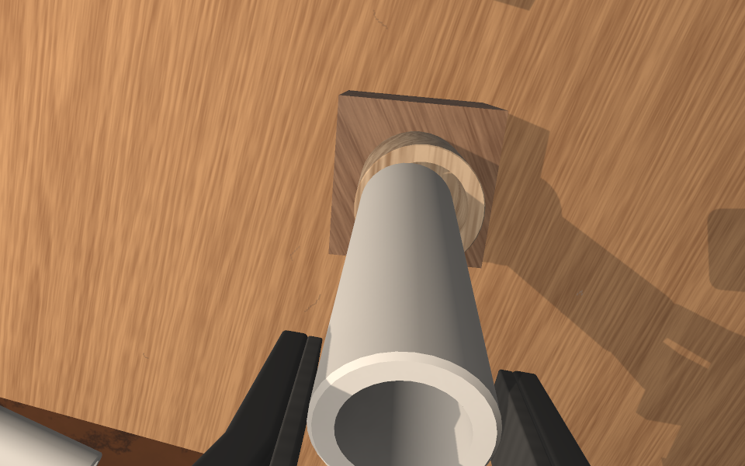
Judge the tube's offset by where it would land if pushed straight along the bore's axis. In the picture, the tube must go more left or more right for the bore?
More right

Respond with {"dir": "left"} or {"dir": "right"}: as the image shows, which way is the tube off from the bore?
{"dir": "left"}

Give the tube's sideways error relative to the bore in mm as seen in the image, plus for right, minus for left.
-4.1 mm

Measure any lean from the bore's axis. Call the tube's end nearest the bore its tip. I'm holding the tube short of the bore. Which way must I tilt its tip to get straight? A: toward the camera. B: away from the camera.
B

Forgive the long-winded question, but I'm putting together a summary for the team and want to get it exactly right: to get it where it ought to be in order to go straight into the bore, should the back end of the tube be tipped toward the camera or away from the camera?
Toward

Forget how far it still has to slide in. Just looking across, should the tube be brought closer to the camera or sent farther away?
farther away

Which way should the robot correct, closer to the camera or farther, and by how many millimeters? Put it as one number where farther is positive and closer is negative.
+2.4 mm

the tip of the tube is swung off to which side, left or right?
right

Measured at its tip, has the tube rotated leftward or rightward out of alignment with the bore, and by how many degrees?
Rightward, 4°

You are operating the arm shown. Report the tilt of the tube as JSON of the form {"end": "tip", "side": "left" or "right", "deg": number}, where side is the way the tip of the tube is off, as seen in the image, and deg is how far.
{"end": "tip", "side": "right", "deg": 4}
